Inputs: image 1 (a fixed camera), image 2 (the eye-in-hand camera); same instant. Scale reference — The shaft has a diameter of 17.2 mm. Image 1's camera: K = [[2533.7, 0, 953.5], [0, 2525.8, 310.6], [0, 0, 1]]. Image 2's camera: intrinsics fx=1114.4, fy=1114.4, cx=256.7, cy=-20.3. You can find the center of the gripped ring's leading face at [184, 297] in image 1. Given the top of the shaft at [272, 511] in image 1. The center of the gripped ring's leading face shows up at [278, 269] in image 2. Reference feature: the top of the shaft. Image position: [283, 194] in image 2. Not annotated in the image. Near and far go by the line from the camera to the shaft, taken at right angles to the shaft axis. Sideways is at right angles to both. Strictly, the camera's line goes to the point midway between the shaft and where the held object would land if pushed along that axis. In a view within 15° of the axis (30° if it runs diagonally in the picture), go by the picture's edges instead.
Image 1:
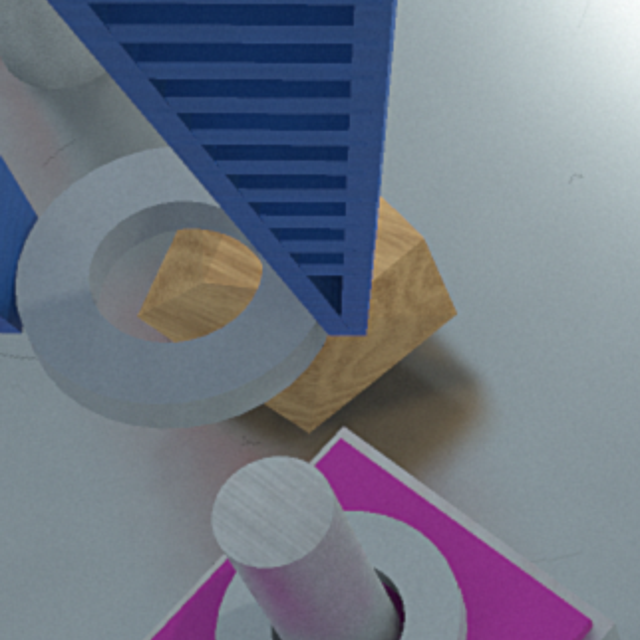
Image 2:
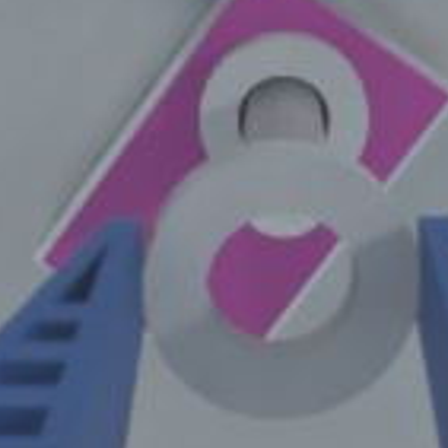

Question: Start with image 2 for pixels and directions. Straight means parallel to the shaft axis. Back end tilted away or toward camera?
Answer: toward
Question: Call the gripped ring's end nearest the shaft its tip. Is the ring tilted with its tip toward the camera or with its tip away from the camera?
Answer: It's tilted 3.9° with its tip away from the camera.
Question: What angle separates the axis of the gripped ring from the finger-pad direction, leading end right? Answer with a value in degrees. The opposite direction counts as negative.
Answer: -4.7
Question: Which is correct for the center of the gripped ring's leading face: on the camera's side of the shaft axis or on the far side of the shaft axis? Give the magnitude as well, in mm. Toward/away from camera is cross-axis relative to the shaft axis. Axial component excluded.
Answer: Camera's side, 8 mm
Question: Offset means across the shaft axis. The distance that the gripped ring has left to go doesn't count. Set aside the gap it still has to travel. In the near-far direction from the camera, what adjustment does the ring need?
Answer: Move it farther from the camera.
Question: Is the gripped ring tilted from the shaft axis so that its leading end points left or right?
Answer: Left
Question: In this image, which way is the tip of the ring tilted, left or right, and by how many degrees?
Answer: Left, 5.0 degrees
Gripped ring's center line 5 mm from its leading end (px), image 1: [177, 276]
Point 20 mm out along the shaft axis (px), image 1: [238, 452]
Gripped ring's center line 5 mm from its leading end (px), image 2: [281, 283]
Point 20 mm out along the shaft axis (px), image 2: [284, 238]
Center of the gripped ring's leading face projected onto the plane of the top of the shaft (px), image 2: [279, 152]
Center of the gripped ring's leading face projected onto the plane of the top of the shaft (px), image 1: [275, 459]
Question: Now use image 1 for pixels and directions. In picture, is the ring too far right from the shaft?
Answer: Yes
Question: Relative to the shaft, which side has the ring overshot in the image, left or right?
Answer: Right
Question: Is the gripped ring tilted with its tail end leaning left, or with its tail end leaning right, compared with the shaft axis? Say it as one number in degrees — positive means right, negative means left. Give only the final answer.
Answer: 6.4
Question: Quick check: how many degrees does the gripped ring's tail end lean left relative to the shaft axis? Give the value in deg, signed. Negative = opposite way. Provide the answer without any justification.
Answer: -6.4
